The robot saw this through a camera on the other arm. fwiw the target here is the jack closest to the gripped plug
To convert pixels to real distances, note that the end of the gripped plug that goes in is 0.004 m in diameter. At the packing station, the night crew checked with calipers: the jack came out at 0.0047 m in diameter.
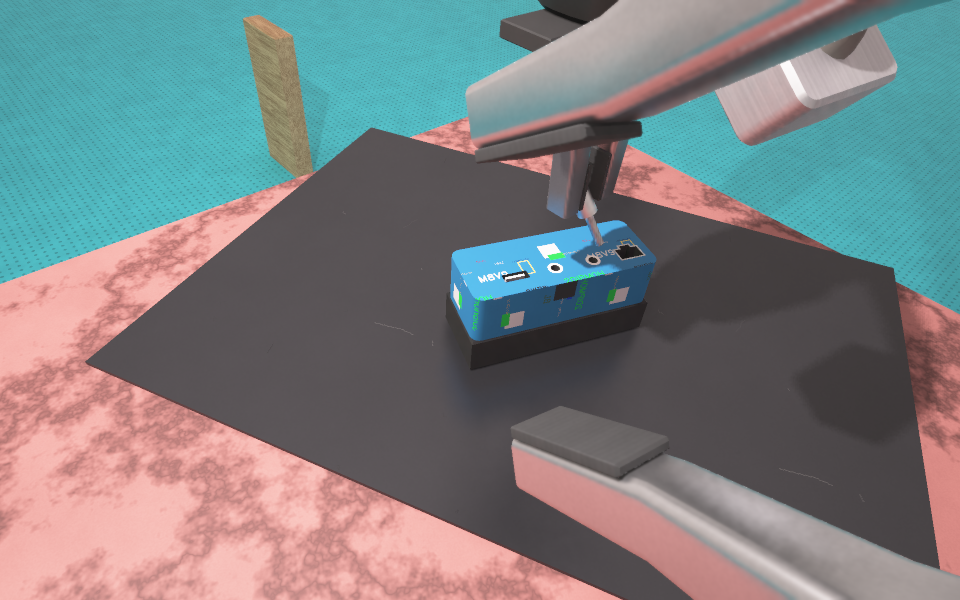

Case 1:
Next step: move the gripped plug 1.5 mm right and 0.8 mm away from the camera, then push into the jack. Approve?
Not yet. That move goes the wrong way. Tilt the gripped plug's tail end 30° right, pivoting on its tip. Move the gripped plug 1.5 mm left and 0.8 mm away from the camera. Then guide it straight in.
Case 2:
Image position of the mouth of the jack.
[593, 260]
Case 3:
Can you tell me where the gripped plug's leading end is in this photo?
[600, 244]
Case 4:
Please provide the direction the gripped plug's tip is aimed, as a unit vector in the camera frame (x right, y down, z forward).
[0.42, 0.76, 0.49]
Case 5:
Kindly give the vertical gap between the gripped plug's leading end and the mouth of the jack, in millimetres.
10.7 mm
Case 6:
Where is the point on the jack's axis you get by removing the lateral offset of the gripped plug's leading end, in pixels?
[597, 242]
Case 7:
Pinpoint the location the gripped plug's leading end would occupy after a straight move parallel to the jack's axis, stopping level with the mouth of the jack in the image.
[595, 261]
